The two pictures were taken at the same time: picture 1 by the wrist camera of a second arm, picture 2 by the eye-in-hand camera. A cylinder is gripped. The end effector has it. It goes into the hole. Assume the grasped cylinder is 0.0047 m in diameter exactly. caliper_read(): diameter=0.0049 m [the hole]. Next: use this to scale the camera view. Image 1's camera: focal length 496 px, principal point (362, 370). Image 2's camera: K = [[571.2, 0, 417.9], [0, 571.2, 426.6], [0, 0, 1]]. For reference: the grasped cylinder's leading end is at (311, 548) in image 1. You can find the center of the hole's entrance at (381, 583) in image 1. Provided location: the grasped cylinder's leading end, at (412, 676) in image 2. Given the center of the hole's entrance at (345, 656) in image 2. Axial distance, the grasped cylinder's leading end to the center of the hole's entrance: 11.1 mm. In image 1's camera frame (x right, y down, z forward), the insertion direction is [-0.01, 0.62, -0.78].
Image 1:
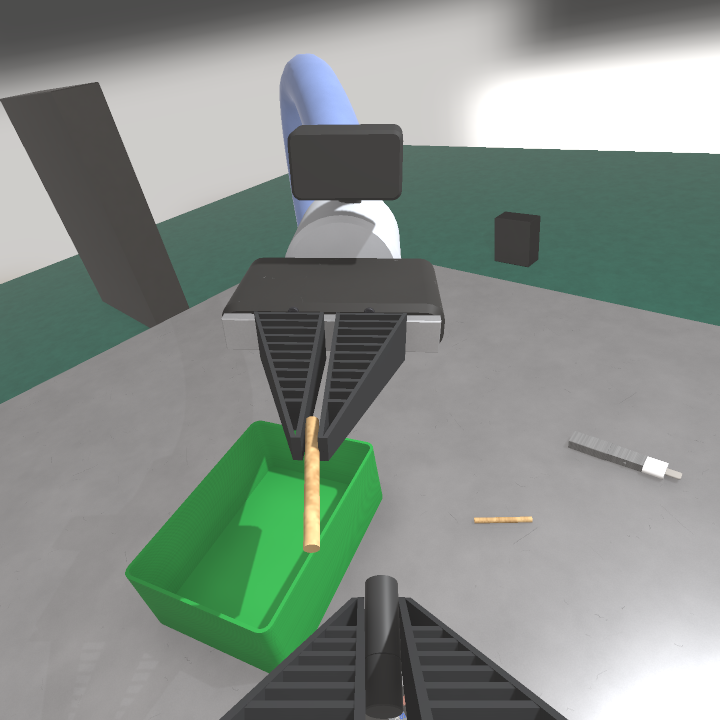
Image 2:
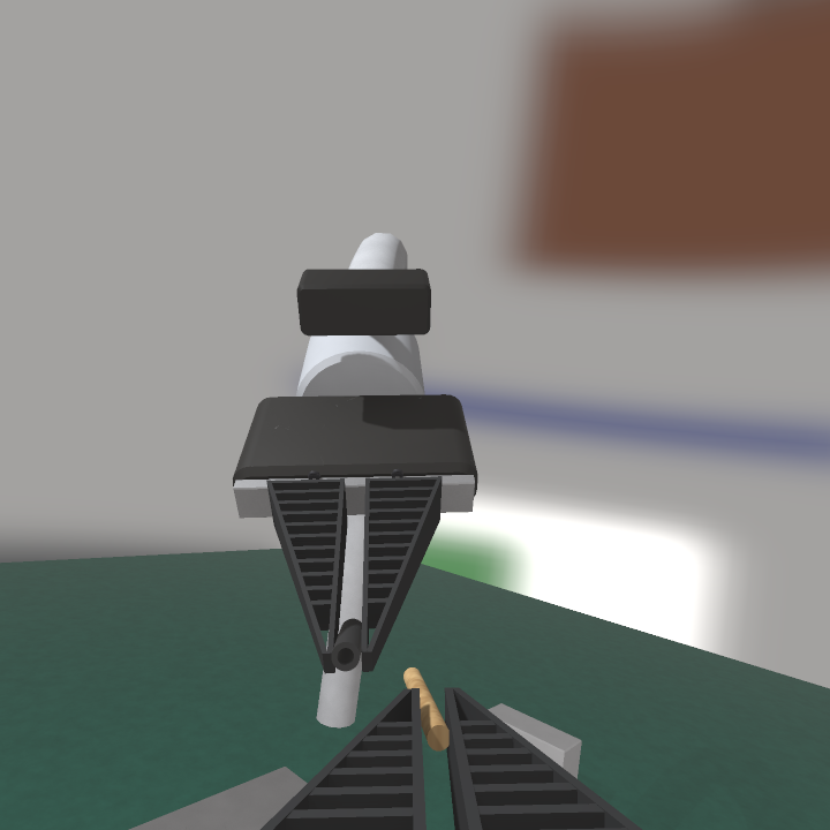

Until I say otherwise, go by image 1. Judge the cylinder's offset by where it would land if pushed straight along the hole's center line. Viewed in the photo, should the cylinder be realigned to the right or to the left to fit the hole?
Right
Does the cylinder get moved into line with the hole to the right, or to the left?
right
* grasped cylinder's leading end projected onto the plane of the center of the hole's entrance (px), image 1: (307, 587)
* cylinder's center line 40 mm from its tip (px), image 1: (312, 435)
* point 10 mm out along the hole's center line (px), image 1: (380, 547)
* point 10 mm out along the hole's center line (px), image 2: (342, 667)
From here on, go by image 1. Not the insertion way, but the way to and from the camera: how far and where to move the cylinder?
3.4 mm closer to the camera
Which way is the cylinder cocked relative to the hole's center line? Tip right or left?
right
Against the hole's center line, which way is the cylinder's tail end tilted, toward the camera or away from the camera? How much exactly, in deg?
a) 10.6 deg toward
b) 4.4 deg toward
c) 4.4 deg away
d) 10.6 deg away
b
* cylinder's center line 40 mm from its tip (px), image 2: (434, 726)
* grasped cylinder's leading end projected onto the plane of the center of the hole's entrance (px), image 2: (410, 663)
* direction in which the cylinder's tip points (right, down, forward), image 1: [0.07, 0.68, -0.73]
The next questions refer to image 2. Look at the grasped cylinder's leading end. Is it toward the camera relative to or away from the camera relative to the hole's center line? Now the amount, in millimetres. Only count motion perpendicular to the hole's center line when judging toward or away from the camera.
away, 0.4 mm
